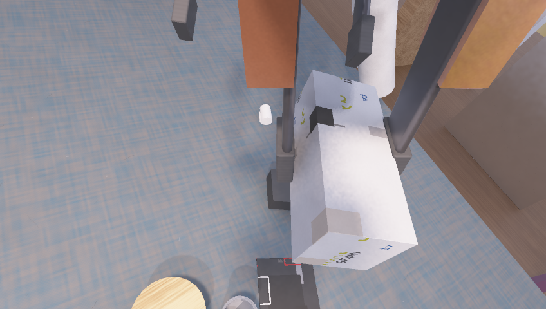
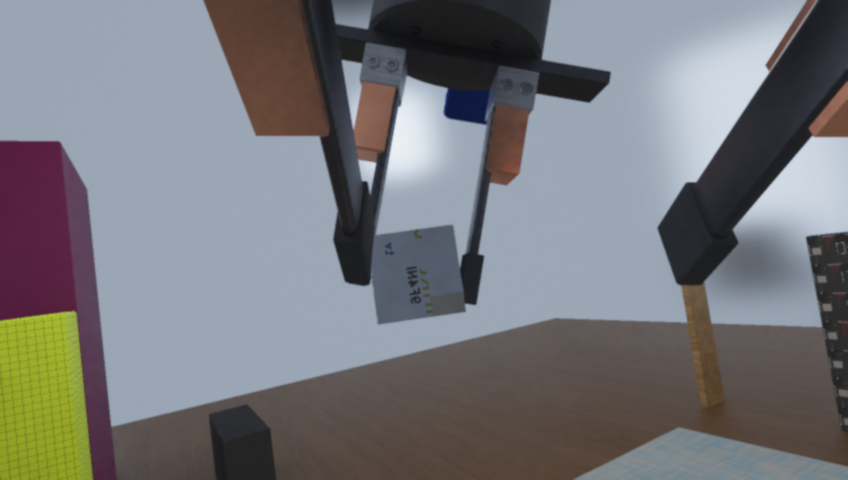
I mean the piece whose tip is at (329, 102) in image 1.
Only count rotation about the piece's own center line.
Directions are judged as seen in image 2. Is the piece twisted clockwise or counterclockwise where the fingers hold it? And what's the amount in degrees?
Counterclockwise, 18°
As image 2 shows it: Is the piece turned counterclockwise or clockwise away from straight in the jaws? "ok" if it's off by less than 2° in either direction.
Counterclockwise
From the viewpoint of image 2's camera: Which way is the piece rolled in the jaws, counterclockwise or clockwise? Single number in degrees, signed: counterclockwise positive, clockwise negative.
+18
